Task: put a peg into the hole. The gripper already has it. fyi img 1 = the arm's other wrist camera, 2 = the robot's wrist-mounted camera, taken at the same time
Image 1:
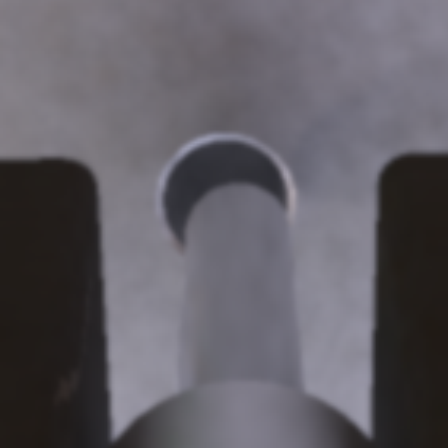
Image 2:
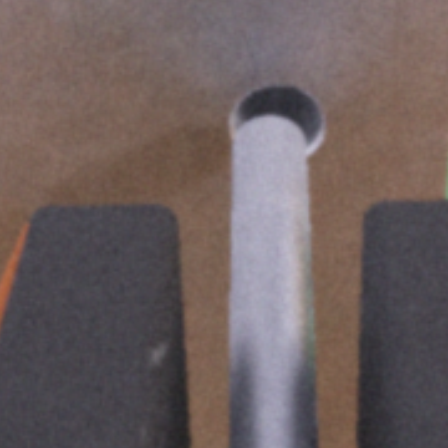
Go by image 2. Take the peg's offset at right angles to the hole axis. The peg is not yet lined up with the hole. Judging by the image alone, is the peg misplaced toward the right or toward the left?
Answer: Toward the left

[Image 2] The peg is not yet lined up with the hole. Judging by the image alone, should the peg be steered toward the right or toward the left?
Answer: Toward the right

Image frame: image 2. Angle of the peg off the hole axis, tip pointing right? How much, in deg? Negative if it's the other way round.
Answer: 0

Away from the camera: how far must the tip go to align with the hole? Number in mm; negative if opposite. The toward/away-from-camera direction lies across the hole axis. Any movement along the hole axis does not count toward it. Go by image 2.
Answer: 0.7

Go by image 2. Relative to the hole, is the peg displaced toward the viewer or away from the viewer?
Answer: Toward the viewer
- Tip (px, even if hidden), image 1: (238, 229)
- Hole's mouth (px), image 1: (225, 203)
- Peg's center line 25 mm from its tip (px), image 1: (240, 399)
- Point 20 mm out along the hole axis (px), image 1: (225, 324)
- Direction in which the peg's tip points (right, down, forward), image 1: [0.00, -0.38, 0.92]
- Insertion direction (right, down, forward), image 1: [0.00, -0.38, 0.92]
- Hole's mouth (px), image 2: (277, 125)
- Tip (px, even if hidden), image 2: (269, 139)
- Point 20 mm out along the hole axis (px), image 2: (281, 291)
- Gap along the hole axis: 2.8 mm
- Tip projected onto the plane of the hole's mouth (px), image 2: (269, 118)
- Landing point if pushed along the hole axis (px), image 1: (238, 214)
